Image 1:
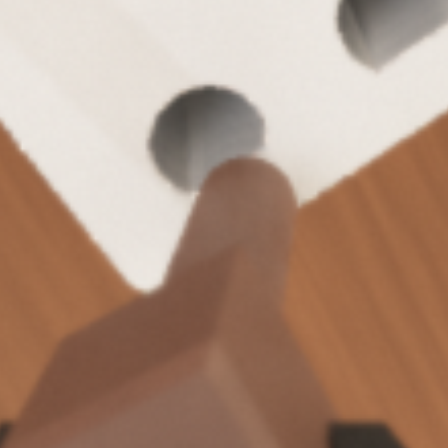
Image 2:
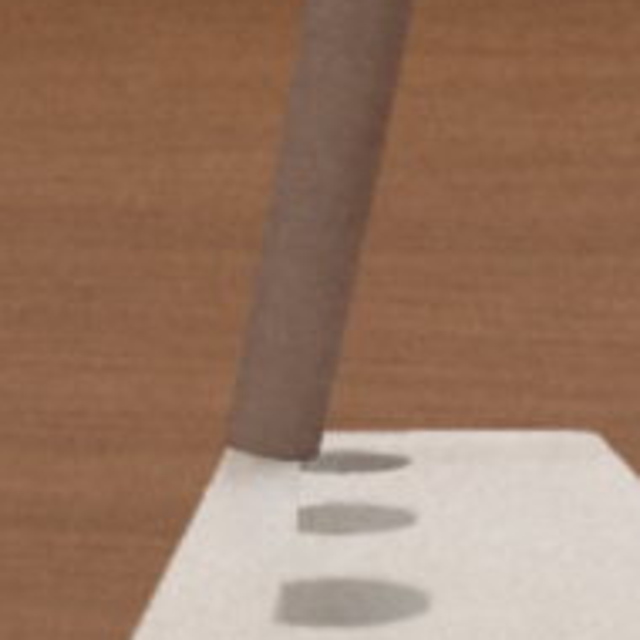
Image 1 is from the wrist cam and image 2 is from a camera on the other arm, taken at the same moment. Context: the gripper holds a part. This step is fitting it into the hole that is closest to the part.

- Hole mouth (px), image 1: [208, 143]
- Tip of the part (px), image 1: [246, 205]
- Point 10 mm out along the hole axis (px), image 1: [213, 185]
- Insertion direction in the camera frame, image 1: [0.00, -0.53, 0.85]
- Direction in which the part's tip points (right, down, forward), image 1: [0.12, -0.36, 0.92]
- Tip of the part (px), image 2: [262, 446]
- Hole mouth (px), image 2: [345, 460]
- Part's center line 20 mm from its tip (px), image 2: [313, 189]
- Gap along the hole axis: 1 mm
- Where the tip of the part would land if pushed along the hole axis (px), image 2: [263, 460]
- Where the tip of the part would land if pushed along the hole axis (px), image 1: [246, 201]
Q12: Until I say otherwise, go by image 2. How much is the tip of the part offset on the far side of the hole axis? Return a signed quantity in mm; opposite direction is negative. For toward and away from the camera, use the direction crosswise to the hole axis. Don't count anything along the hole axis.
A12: +1
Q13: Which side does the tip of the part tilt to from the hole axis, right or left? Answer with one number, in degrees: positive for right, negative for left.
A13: -12.8
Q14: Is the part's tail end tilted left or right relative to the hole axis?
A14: Right
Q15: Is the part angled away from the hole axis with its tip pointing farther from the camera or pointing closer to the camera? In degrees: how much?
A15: 0.8° farther
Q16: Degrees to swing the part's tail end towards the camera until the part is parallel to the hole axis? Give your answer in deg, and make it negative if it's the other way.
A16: -0.8
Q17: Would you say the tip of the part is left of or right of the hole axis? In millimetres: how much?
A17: 7 mm left
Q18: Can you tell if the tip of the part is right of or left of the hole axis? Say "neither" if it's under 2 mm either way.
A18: Left
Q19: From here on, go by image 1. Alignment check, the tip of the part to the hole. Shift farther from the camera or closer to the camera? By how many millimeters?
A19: 6 mm closer
